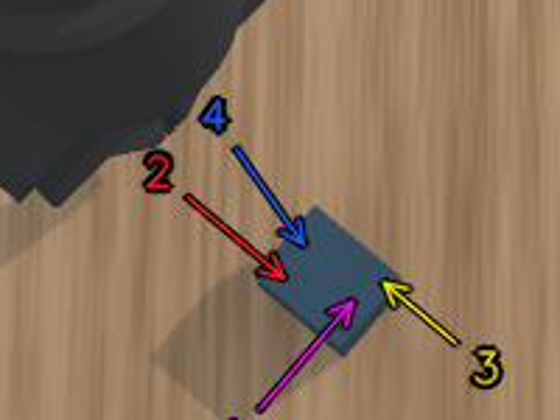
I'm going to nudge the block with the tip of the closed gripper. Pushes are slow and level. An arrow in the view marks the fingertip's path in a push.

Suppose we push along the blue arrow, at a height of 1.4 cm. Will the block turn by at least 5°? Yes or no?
No
